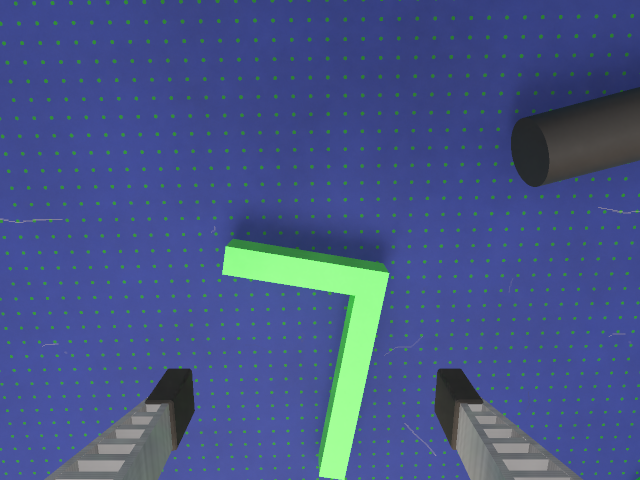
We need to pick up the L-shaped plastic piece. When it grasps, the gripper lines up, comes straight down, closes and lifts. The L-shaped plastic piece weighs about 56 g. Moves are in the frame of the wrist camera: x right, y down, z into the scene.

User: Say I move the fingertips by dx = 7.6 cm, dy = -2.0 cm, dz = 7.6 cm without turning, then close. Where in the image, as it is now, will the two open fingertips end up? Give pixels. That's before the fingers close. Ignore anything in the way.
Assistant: [365, 307] and [527, 307]

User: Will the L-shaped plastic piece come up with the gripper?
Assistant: No.

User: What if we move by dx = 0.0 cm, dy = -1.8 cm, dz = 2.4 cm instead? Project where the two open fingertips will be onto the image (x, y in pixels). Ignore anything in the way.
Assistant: [211, 330] and [419, 330]

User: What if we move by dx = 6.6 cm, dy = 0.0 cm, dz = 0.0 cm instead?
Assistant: [363, 390] and [603, 390]
